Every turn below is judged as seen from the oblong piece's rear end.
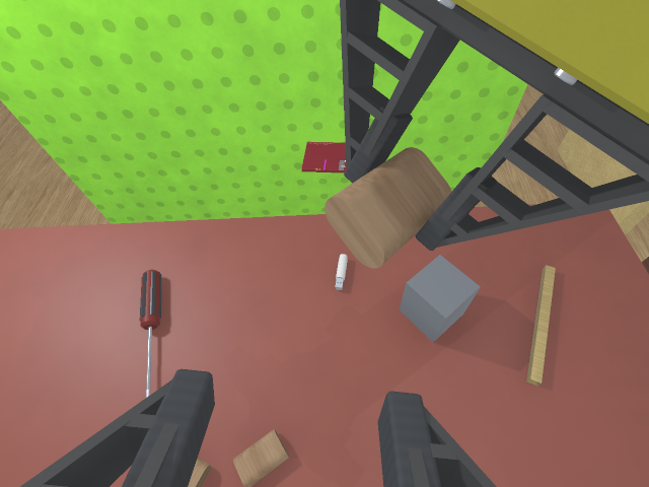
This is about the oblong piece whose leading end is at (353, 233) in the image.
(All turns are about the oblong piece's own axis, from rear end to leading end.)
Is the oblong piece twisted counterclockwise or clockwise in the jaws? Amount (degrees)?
16 degrees counterclockwise
